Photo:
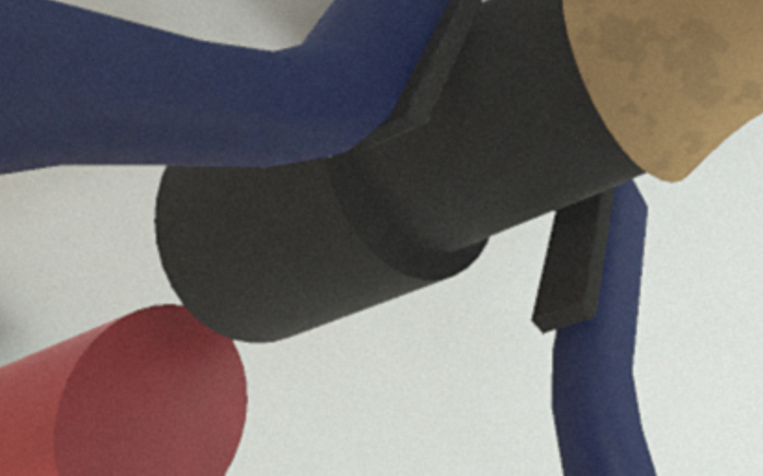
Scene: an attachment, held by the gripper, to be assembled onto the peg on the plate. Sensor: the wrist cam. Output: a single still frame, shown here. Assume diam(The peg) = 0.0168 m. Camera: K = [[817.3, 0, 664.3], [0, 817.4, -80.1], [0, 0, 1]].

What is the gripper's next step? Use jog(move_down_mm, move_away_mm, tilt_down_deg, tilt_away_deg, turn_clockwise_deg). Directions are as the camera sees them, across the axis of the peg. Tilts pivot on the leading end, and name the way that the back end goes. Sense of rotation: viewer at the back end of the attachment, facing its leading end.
jog(12.1, -9.0, 0, 0, 0)
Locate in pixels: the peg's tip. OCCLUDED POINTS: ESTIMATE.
[160, 410]
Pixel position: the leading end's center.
[263, 218]
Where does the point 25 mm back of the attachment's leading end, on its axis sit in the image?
[470, 128]
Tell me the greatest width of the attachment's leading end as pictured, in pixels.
237 px
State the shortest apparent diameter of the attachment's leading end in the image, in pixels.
198 px
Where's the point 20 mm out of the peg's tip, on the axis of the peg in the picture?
[338, 346]
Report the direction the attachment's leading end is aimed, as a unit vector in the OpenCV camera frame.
[-0.86, 0.42, 0.30]
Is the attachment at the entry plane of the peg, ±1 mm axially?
No
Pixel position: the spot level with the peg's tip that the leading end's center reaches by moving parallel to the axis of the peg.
[218, 238]
